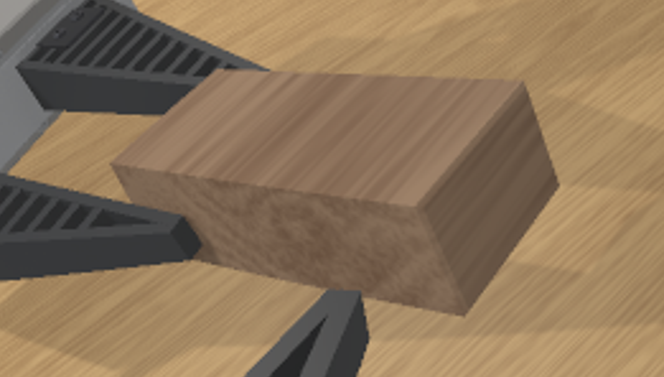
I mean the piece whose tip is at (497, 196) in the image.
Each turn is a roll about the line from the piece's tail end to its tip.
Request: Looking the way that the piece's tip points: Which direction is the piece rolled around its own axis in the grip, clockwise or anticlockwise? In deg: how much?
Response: Anticlockwise, 7 degrees
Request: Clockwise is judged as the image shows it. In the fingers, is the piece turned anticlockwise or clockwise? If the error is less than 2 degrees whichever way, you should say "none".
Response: Clockwise
